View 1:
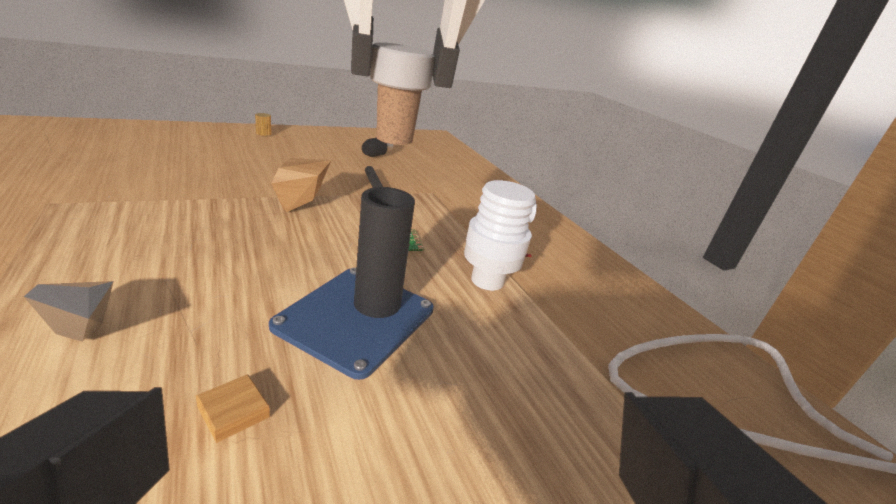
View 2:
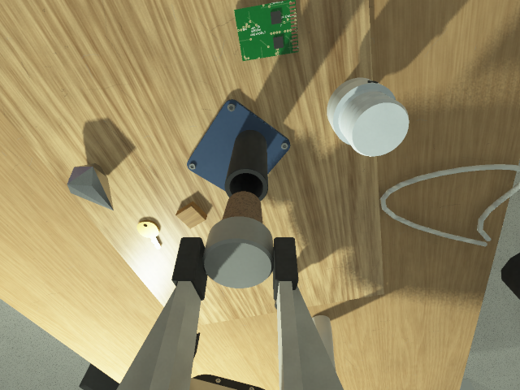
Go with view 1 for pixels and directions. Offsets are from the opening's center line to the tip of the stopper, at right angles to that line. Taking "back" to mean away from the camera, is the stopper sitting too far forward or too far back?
too far back
